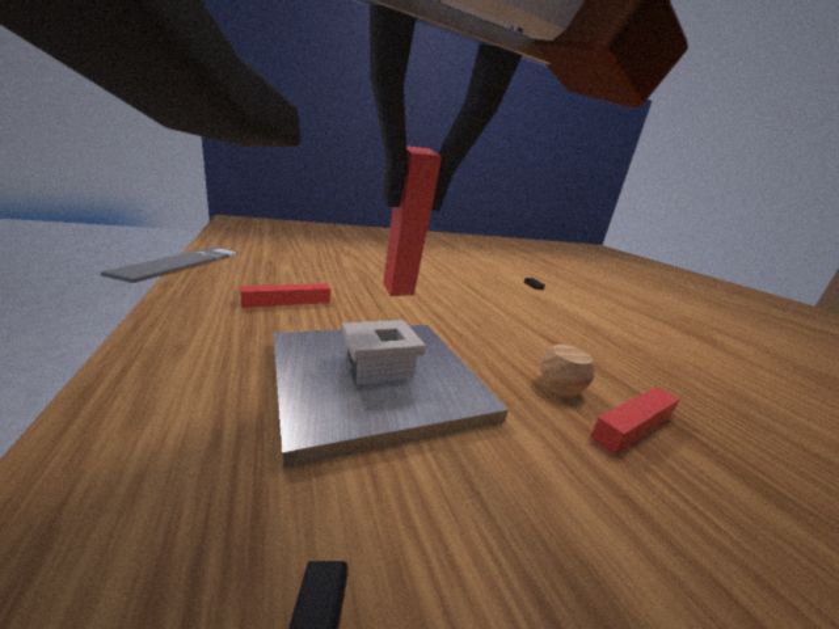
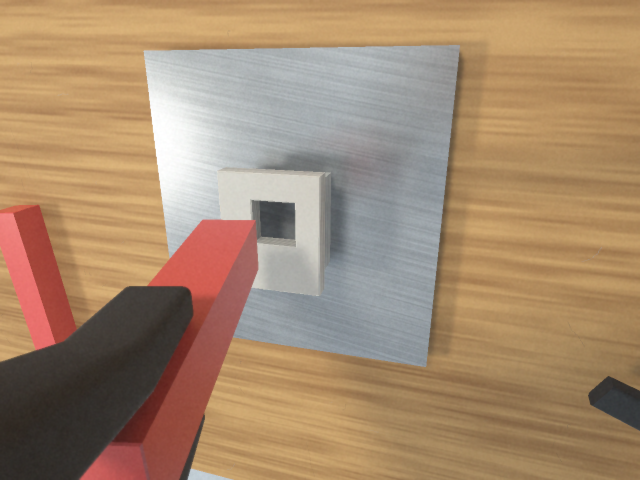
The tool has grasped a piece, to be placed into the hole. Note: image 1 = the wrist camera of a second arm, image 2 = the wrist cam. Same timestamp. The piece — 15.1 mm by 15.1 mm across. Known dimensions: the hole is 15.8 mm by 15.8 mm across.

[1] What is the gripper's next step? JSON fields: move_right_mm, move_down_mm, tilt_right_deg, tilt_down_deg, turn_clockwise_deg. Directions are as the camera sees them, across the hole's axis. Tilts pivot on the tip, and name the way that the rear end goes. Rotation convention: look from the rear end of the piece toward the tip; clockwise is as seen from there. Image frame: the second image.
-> {"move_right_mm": 2.0, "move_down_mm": 2.9, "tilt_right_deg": -12, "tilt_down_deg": -3, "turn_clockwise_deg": 0}
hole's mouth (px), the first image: (389, 334)
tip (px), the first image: (398, 289)
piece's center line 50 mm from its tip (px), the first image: (411, 208)
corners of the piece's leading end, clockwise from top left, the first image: (382, 283), (405, 282), (414, 295), (390, 296)
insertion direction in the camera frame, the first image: [-0.14, 0.91, 0.38]
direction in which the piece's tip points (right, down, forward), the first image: [-0.17, 0.81, 0.56]
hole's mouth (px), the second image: (273, 223)
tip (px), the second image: (231, 244)
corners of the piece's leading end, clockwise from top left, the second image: (202, 219), (255, 219), (258, 268), (208, 267)
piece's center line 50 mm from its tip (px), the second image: (170, 350)
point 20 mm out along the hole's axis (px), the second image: (251, 243)
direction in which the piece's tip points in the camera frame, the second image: [0.05, -0.39, 0.92]
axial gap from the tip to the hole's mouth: 29.4 mm
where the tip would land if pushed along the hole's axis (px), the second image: (267, 215)
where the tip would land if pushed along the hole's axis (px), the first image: (393, 332)
